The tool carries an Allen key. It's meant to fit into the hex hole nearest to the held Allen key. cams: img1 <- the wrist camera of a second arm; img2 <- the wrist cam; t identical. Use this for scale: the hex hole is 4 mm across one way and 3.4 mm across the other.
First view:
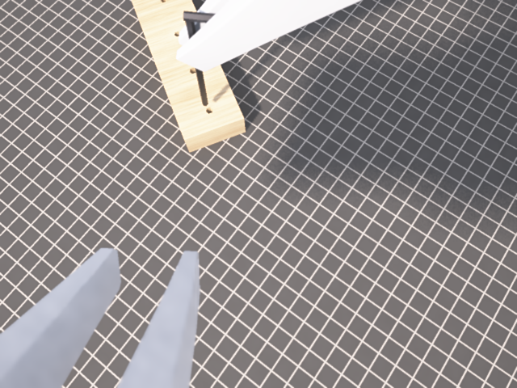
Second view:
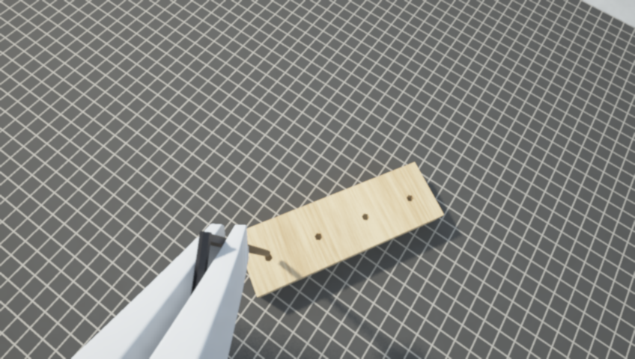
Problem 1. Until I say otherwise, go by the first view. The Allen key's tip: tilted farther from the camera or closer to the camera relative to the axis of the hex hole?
Farther
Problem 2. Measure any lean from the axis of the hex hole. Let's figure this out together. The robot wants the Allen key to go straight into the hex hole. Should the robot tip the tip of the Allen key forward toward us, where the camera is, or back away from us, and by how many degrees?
Forward toward us, 10 degrees.
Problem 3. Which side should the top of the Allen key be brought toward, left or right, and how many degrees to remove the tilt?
Left, 2°
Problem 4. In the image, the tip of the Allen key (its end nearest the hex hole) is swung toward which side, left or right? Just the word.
left
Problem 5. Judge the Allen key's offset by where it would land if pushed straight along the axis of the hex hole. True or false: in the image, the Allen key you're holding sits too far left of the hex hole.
True
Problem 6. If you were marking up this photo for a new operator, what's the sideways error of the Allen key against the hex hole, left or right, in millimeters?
Left, 1.2 mm
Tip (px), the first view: (205, 103)
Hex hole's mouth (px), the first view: (209, 110)
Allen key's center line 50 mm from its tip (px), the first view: (195, 50)
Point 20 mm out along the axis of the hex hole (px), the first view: (203, 87)
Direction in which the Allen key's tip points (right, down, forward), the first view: [-0.05, 0.19, 0.98]
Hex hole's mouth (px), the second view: (268, 257)
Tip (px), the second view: (267, 253)
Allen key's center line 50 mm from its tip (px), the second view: (231, 244)
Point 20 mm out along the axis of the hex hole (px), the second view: (265, 251)
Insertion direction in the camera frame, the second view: [-0.06, 0.34, 0.94]
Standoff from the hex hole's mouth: 6.4 mm
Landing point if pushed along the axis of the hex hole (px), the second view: (268, 255)
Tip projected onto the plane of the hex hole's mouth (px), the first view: (207, 110)
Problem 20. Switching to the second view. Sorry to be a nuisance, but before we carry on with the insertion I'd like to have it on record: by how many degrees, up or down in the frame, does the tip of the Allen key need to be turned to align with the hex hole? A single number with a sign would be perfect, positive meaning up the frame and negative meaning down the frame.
-4°
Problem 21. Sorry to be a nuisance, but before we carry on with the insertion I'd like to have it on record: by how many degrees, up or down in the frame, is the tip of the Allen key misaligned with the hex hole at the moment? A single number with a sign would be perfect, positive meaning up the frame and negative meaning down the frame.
+4°
